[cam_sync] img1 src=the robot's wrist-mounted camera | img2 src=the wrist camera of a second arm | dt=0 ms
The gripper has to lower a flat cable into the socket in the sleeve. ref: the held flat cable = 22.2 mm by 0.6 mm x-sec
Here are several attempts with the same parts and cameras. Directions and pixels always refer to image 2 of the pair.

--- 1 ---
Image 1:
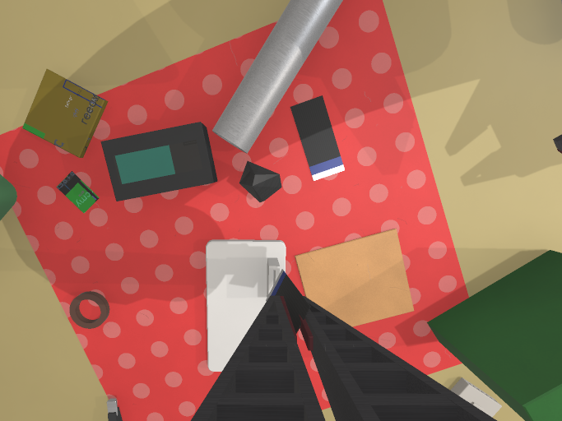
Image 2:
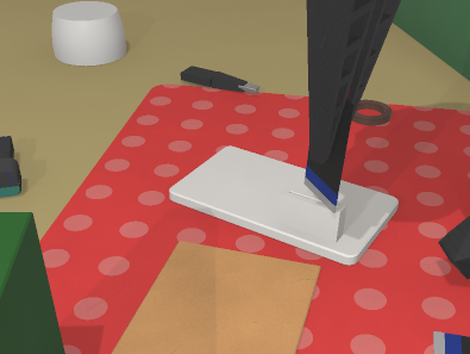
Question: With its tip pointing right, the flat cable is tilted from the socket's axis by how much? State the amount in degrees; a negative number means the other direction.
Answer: -2
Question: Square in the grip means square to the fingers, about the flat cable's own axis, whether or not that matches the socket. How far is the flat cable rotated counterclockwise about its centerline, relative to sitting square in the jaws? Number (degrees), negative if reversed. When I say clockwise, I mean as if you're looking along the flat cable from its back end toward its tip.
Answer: -28
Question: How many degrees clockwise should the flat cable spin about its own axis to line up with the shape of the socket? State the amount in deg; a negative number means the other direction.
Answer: -28
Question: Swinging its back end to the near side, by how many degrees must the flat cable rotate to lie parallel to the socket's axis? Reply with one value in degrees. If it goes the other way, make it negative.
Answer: -7
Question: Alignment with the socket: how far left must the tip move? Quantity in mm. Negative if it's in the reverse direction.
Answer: 3
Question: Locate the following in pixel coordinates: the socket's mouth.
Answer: (313, 199)
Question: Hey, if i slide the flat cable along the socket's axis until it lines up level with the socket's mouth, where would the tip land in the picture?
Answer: (318, 201)

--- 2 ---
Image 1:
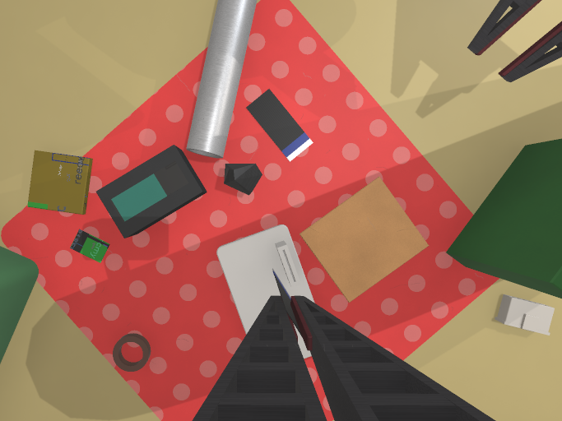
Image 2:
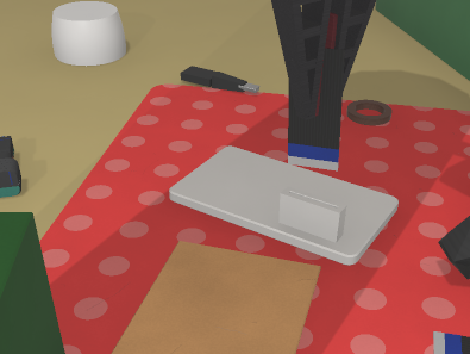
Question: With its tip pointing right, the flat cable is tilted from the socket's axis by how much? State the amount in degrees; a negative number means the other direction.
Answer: 3
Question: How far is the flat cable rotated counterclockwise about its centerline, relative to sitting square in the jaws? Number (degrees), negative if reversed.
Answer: 32
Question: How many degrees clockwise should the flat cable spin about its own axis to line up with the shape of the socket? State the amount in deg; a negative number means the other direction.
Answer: 12
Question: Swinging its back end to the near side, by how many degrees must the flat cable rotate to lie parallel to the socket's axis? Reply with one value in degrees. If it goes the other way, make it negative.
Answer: 1
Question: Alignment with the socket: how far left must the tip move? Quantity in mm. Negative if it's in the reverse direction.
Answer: -1
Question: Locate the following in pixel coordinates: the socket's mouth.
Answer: (313, 199)
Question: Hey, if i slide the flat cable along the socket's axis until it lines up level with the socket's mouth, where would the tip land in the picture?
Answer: (311, 186)

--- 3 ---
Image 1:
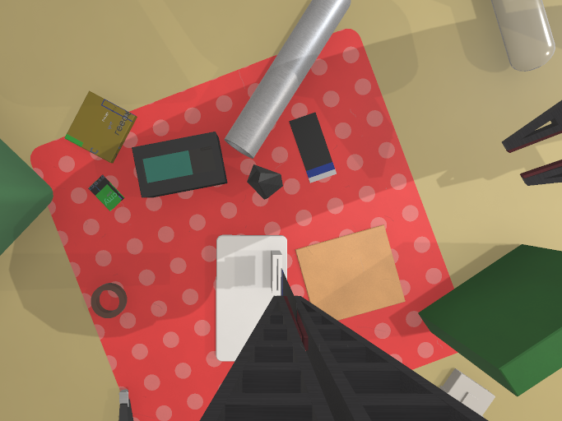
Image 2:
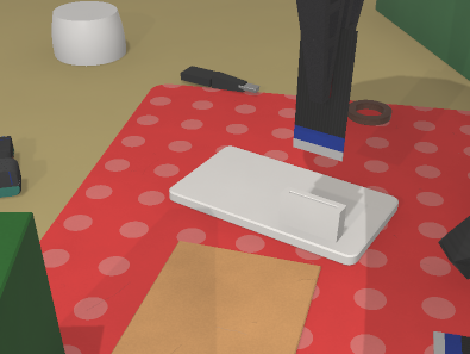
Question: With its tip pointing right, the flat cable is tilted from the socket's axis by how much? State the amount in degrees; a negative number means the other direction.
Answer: 0
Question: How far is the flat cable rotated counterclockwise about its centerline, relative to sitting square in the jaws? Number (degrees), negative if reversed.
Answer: 0
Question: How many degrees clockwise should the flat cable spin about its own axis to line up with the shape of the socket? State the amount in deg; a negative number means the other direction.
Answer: 0
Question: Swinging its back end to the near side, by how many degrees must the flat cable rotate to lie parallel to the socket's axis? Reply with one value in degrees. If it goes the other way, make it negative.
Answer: 0
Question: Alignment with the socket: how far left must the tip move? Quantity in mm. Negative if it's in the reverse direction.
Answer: 0
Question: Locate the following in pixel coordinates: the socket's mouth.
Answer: (313, 199)
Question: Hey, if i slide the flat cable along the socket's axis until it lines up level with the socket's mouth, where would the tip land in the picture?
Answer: (313, 199)

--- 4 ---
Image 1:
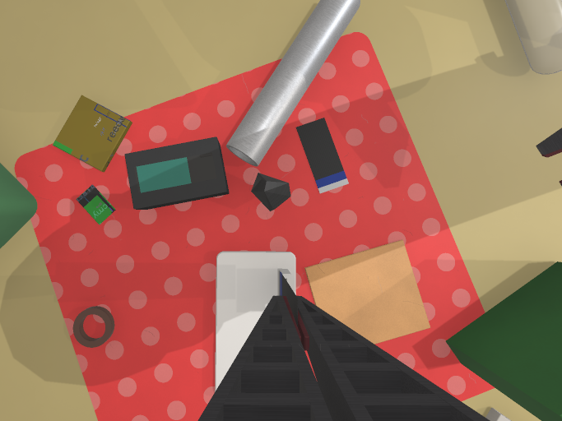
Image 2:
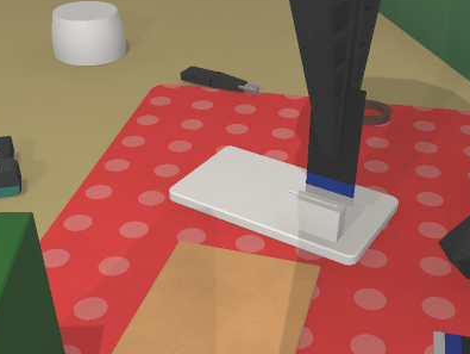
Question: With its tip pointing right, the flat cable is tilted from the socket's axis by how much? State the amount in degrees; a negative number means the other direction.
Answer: 1
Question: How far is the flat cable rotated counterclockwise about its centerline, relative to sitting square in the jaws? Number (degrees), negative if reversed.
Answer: 0
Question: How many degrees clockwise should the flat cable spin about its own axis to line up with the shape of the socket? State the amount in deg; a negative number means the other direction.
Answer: 0
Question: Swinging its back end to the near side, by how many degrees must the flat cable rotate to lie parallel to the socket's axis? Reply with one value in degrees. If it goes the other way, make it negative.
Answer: -1
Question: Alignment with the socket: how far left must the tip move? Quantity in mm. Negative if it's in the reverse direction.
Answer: 7
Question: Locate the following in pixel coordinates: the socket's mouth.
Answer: (313, 199)
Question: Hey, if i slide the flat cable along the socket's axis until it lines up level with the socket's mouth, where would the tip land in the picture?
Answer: (328, 198)

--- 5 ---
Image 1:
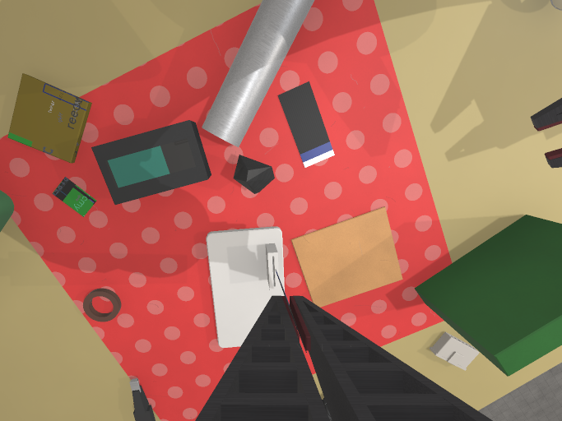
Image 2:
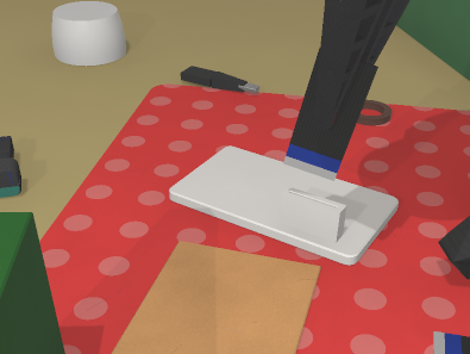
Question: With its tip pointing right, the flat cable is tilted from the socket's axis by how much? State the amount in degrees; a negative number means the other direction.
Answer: -12
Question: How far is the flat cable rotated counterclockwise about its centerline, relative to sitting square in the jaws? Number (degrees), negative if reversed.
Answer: 21
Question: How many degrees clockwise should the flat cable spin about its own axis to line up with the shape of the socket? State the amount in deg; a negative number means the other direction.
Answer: 17
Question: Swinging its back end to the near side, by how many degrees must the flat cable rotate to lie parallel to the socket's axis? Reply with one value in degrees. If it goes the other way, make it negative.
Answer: -4
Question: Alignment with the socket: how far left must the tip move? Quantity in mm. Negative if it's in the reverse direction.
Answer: -3
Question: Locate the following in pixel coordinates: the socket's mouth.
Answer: (313, 199)
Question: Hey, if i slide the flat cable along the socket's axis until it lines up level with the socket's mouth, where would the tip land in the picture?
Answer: (306, 201)
